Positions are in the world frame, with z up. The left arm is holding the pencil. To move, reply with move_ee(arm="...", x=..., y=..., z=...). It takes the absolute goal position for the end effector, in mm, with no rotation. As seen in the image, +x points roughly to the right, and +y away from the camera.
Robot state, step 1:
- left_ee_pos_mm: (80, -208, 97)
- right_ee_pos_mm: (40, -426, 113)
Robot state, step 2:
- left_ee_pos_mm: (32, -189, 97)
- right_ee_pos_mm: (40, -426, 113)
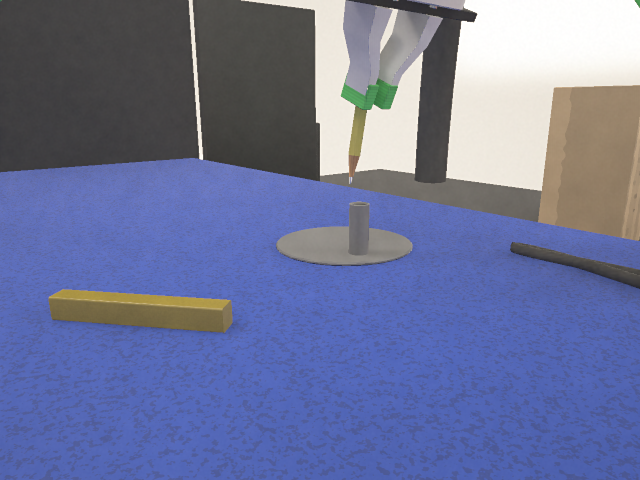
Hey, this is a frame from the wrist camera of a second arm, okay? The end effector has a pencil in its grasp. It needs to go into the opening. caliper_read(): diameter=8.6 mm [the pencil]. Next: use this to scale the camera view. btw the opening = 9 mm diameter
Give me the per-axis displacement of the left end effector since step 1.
(-48, 19, 0)
